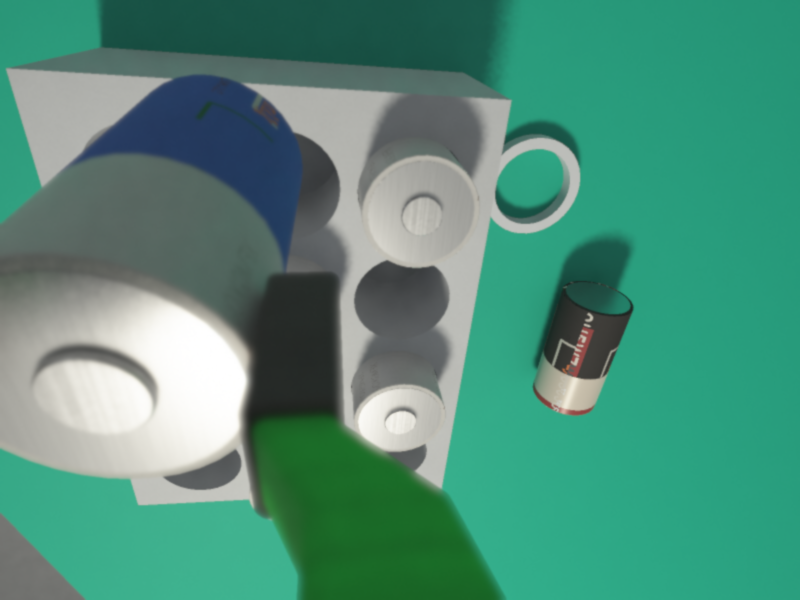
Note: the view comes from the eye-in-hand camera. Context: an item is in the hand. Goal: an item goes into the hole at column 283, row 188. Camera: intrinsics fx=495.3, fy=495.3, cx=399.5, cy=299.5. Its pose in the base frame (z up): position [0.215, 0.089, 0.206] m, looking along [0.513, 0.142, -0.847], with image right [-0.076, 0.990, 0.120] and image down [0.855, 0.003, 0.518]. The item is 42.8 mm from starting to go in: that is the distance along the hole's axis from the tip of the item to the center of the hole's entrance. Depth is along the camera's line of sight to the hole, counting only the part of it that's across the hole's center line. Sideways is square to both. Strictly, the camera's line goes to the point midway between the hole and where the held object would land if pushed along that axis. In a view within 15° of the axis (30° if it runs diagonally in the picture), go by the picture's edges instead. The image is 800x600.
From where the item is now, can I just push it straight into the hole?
Not yet. Swing the item's tail end 6 degrees closer to the camera, pivoting on its tip. Move the item 15.6 mm right and 14.5 mm farther from the camera. Then guide it straight in.
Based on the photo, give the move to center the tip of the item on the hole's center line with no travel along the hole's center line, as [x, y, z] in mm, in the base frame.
[19.6, 8.4, 0.0]
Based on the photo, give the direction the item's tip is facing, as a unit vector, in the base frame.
[-0.11, 0.03, -0.99]
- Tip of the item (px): x=219, y=161
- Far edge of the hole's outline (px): x=263, y=235
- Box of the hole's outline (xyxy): [224, 130, 339, 239]
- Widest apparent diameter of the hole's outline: 118 px
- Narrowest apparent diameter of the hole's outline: 107 px
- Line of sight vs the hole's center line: 19 degrees
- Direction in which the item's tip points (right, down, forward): [-0.08, -0.61, 0.79]
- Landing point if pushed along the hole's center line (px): x=248, y=117
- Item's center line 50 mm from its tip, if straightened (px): x=137, y=283
